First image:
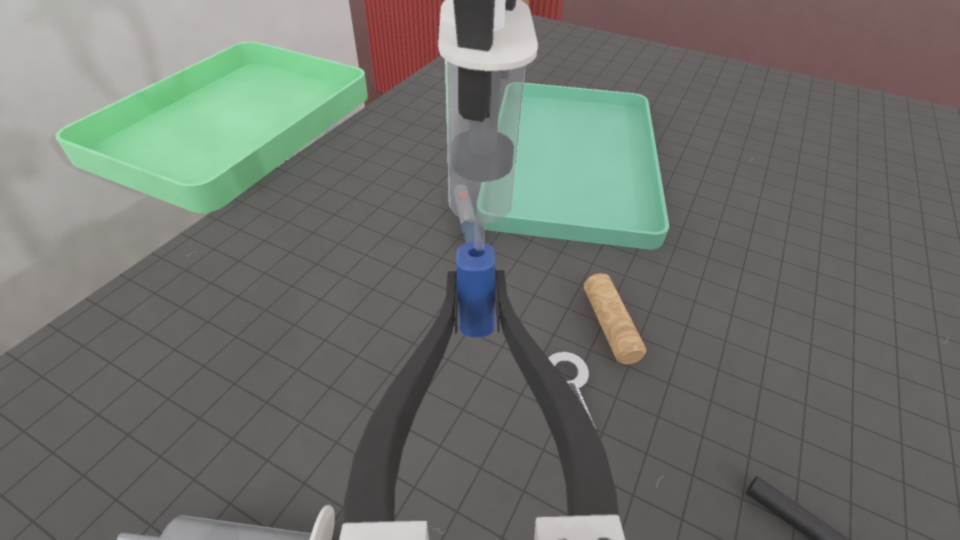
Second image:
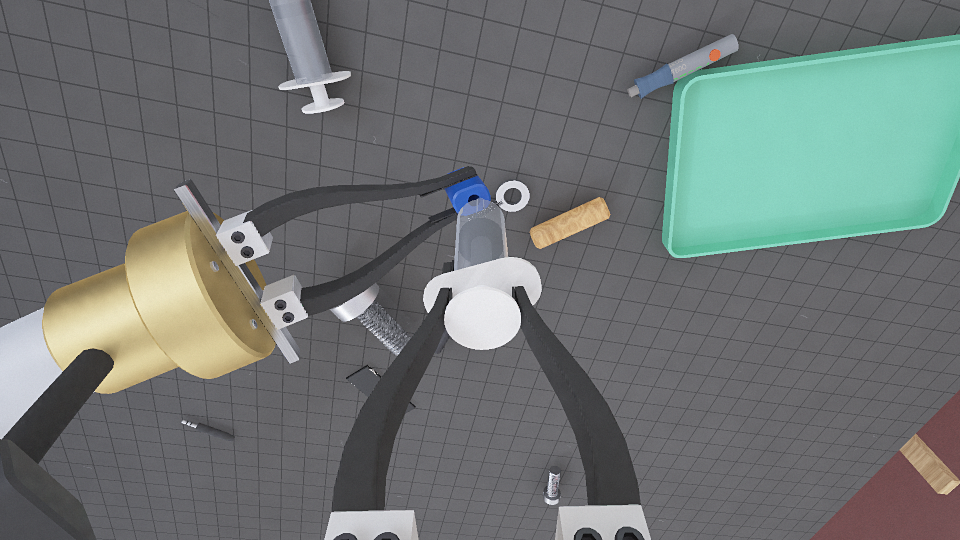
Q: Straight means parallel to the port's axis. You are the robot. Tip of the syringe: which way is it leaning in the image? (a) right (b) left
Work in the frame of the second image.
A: a

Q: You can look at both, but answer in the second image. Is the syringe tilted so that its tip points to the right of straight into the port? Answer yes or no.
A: yes

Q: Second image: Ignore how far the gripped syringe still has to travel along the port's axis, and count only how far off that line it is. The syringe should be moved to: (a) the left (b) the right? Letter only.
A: a

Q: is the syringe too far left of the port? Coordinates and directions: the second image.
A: no

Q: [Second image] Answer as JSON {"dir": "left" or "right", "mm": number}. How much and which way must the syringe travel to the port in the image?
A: {"dir": "left", "mm": 2.9}

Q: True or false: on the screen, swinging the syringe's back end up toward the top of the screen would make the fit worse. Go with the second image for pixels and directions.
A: False

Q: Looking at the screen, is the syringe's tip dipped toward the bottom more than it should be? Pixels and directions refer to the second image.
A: No
